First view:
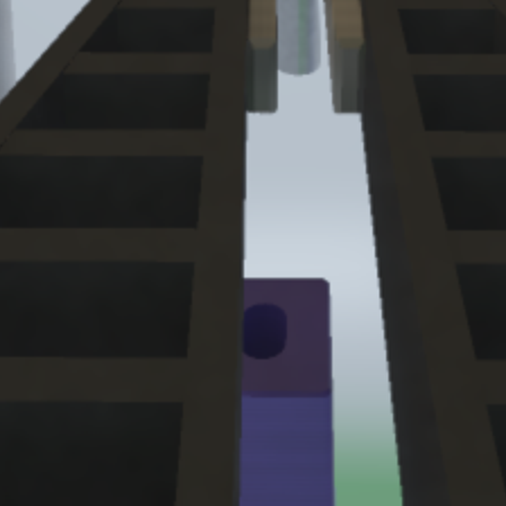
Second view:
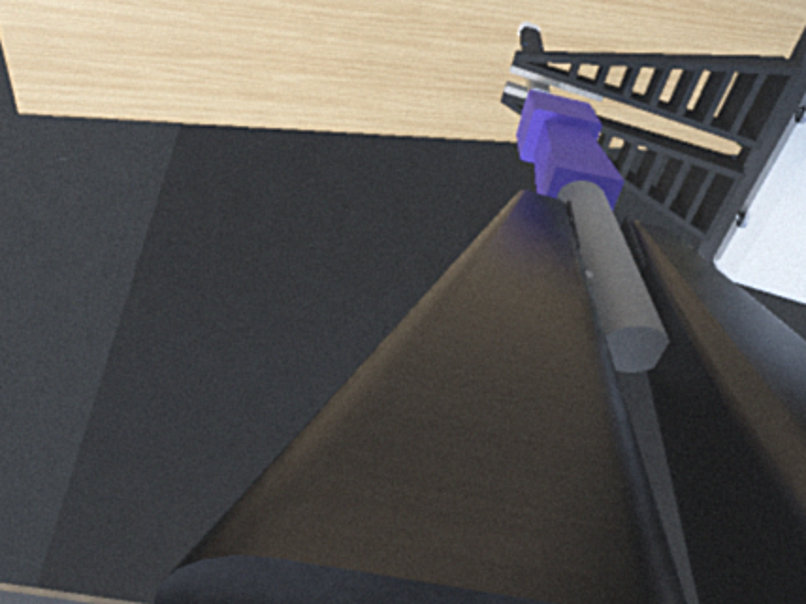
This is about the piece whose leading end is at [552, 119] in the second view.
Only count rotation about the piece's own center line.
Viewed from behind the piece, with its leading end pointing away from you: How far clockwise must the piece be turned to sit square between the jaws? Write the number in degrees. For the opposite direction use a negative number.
2.1
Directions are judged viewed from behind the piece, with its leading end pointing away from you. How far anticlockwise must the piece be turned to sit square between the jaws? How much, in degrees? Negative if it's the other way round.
-2.1
